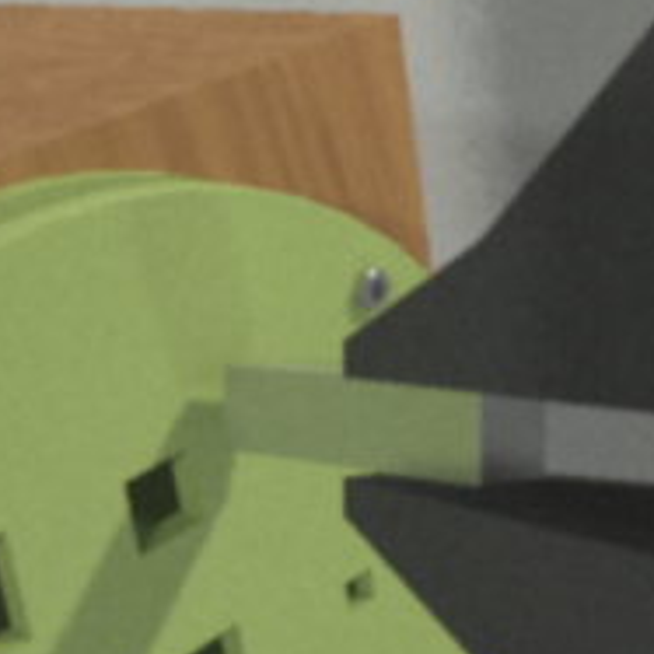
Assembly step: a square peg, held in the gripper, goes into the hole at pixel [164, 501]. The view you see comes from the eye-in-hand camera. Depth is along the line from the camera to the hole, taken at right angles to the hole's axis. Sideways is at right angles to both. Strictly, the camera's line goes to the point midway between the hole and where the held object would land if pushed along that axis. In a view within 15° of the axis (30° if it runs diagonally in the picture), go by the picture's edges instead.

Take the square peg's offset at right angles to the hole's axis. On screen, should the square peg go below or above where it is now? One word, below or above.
below

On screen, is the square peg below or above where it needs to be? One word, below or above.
above

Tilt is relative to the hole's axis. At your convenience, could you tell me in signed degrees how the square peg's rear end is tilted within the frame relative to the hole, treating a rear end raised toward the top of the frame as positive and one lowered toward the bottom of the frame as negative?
+7°

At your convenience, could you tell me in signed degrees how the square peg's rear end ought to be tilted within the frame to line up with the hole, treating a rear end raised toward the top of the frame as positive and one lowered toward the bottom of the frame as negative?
-7°

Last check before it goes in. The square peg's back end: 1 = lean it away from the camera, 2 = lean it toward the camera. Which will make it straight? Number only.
1

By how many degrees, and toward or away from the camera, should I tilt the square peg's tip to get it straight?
7 degrees, toward the camera.

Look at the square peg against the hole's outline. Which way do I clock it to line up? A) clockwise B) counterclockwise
B

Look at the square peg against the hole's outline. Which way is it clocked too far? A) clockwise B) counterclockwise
A

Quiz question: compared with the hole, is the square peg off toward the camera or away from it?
Away from it

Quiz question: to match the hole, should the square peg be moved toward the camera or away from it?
Toward it
